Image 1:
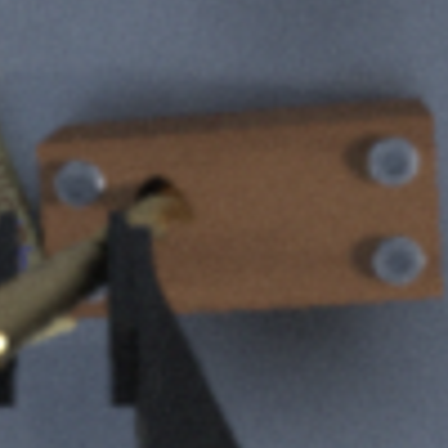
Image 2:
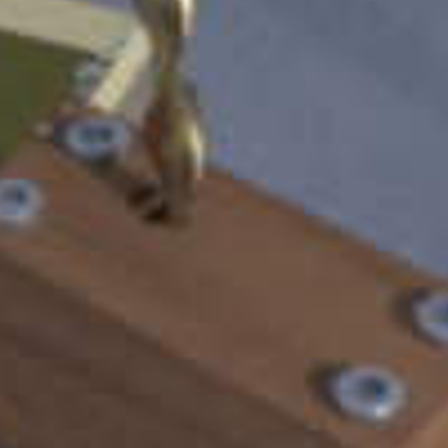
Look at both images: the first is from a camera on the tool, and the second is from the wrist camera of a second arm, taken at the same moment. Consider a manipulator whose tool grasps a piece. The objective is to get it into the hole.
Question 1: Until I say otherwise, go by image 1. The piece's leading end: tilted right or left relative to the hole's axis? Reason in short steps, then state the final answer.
Leading end at [179, 204]
50 mm back along its center line: [66, 280]
If it were straight, that would be at [144, 283]
The difference has a component of 78.9 px left
At about 9.79 px/mm, that's 78.9 / 9.79 = 8.1 mm
Its rear end leans asin(8.1 / 50) = 9° that way, so its leading end points right
=> Right
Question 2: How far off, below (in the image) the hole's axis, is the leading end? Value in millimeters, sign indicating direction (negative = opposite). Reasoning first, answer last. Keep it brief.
Leading end at [179, 204], hole at [156, 198]
Gap along the axis ≈ 1.1 mm
Pushed straight in, it lands at [179, 203]
Its miss has a component of 4.6 px toward the bottom of the picture
Scale that way ≈ 7.5 px/mm
Offset = 4.6 / 7.5 = 0.6 mm
=> 0.6
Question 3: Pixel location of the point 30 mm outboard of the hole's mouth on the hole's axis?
[134, 239]
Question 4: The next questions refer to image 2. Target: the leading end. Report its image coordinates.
[180, 212]
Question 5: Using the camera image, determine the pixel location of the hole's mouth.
[160, 204]
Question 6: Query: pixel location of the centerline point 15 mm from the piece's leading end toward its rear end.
[168, 68]
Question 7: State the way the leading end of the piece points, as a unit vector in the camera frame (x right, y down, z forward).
[0.10, 0.74, 0.67]
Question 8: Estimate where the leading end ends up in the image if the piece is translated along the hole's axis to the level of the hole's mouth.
[179, 221]
